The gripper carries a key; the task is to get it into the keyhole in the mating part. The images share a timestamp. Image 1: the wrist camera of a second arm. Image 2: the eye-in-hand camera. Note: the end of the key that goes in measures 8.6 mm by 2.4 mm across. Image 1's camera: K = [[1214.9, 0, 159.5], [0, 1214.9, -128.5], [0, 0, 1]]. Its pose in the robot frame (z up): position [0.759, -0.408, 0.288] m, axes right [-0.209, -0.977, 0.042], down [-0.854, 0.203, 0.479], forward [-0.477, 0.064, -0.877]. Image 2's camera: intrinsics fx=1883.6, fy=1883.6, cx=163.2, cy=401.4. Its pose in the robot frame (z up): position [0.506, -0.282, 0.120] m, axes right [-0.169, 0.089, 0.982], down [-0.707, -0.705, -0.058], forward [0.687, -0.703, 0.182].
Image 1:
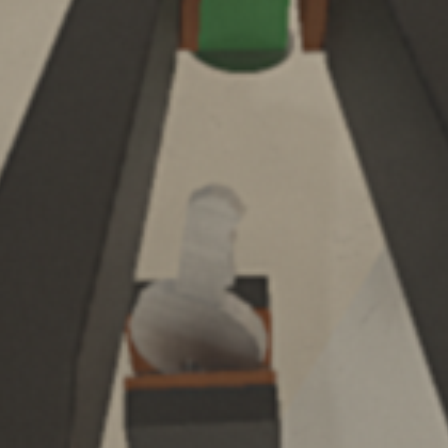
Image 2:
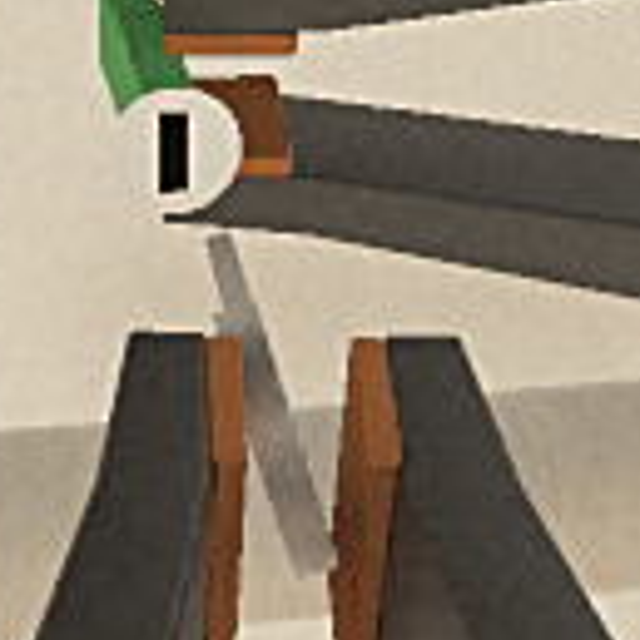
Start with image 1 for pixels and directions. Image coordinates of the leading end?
(221, 191)
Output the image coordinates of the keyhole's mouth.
(239, 37)
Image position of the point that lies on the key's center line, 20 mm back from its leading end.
(206, 281)
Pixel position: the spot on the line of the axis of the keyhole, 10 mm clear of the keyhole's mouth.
(235, 96)
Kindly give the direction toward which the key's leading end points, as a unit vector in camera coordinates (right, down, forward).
[0.08, -0.82, -0.56]
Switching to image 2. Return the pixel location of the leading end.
(226, 261)
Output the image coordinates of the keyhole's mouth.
(173, 152)
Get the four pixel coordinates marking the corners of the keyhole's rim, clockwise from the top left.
(158, 112), (188, 110), (187, 191), (158, 193)
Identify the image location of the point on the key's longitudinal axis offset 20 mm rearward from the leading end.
(254, 359)
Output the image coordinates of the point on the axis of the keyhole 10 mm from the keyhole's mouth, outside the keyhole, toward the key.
(189, 193)
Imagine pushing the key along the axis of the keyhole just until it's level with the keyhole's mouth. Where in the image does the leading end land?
(179, 140)
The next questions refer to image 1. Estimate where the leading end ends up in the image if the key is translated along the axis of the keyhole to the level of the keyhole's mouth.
(229, 40)
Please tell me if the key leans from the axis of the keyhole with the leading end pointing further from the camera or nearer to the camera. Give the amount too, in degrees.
nearer, 4 deg
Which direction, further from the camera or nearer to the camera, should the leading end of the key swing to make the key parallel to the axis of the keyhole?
further
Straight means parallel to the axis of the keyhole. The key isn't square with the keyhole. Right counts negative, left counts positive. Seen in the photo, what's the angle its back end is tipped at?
4°
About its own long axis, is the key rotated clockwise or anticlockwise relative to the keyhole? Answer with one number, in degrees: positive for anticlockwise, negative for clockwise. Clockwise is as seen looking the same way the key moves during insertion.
18
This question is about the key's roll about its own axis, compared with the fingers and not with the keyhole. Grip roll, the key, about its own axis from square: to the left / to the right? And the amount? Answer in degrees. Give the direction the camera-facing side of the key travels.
left, 19 deg
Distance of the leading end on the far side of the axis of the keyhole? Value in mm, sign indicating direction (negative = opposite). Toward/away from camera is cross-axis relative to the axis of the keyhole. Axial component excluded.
-0.7
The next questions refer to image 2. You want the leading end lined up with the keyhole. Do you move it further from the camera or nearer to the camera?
further
